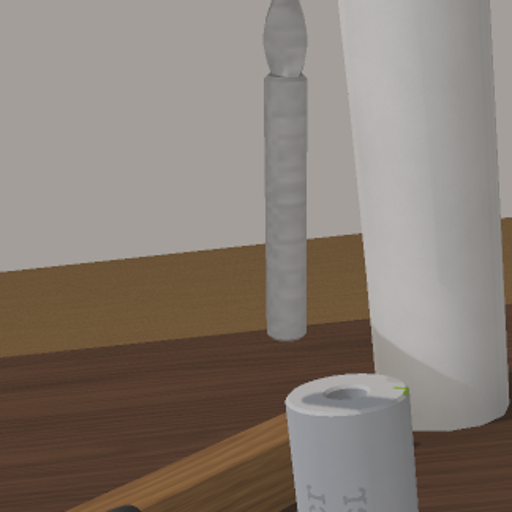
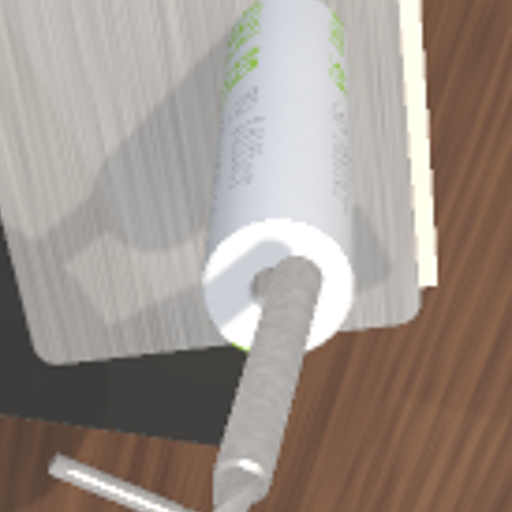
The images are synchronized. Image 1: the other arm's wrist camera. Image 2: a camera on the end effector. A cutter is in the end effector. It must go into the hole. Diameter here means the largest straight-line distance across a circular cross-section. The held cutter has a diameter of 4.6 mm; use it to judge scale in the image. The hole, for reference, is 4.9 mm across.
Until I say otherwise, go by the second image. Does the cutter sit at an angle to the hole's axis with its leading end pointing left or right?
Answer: right
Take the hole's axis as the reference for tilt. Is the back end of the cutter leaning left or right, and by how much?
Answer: Left, 8.0°
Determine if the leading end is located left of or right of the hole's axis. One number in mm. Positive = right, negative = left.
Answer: 1.9
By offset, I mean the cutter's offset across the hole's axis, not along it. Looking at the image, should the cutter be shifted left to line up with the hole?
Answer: Yes
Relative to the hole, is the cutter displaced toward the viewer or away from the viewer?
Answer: Toward the viewer
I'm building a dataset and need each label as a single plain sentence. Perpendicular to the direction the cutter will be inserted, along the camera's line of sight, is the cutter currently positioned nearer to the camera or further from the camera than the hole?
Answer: It is positioned nearer to the camera.
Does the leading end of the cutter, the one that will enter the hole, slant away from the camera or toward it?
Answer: toward
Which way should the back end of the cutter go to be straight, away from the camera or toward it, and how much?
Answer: Toward the camera, 4.1 degrees.
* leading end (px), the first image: (286, 335)
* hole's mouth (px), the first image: (346, 391)
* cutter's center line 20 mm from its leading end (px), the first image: (285, 163)
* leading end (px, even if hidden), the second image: (298, 275)
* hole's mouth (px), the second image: (277, 293)
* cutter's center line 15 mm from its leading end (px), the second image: (270, 375)
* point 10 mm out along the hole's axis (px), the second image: (274, 348)
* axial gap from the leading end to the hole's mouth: 7.5 mm
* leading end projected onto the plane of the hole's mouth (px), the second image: (299, 235)
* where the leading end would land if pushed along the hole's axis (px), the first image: (293, 396)
